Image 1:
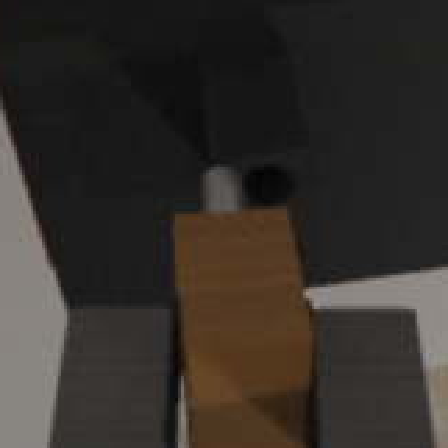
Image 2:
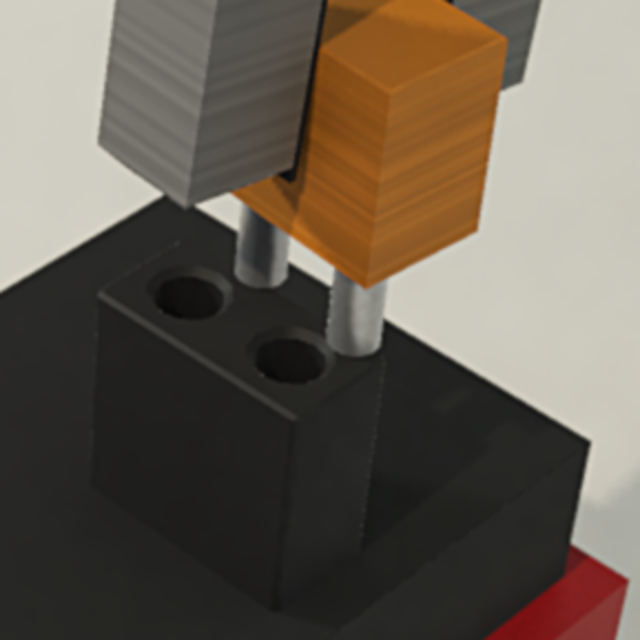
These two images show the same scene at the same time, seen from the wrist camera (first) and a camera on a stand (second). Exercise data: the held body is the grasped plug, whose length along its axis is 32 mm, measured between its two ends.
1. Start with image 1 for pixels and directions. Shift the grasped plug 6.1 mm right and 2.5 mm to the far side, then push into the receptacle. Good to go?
Not yet. Turn the grasped plug 6.0° counterclockwise, as seen from its rear end. Then make that move, and push it straight in.
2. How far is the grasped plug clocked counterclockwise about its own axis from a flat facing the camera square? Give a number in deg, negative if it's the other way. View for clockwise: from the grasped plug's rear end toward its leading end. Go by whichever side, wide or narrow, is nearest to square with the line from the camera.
-5.0
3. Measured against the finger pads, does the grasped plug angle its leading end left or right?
Left
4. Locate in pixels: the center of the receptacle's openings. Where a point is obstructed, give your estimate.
(270, 221)
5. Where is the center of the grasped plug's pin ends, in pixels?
(221, 215)
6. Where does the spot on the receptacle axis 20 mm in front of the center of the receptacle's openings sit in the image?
(291, 337)
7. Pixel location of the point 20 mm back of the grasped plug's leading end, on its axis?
(237, 332)
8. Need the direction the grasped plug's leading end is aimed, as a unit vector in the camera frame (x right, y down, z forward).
[-0.10, -0.65, 0.75]
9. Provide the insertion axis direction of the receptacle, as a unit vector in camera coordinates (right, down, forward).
[-0.10, -0.65, 0.75]
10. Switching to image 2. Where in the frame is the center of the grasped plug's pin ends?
(306, 305)
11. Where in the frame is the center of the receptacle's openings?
(239, 323)
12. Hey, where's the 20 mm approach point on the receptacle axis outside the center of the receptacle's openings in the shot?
(256, 138)
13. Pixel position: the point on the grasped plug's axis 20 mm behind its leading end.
(326, 120)
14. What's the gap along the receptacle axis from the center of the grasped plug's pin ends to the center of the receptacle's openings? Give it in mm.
0.1 mm
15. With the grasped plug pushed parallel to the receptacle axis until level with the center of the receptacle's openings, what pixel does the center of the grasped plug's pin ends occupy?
(306, 306)
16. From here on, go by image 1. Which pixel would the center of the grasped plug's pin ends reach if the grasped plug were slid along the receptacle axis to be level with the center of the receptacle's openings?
(221, 215)
